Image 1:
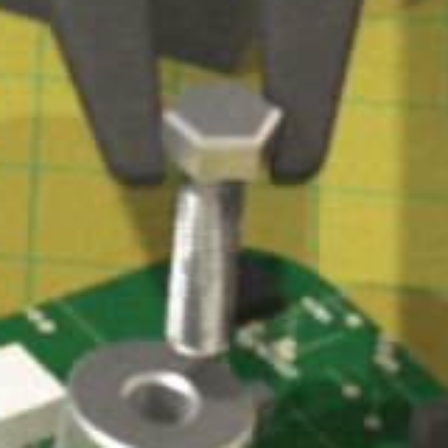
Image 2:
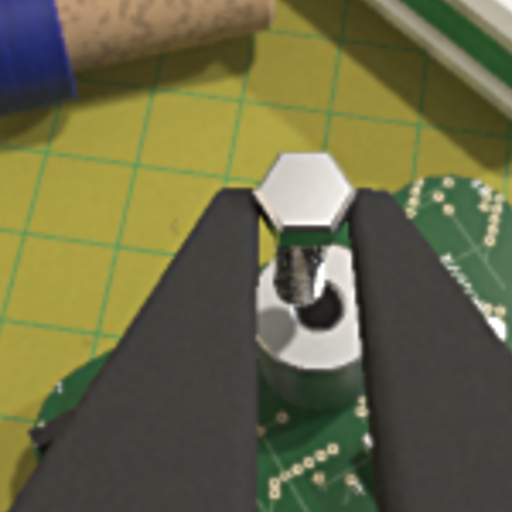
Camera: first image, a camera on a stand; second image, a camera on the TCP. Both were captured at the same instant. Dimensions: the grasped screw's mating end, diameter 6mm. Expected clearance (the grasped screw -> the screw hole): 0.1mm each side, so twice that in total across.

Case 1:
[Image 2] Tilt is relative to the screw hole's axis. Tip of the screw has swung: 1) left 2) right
1
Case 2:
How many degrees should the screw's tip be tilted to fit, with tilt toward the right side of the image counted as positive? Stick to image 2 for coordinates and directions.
4°
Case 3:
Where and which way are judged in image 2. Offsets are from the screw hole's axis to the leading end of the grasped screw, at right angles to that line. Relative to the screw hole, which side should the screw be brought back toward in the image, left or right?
Right
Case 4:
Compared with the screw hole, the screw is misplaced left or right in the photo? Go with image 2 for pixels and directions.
Left
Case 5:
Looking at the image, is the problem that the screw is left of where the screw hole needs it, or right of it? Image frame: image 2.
It's left of it.
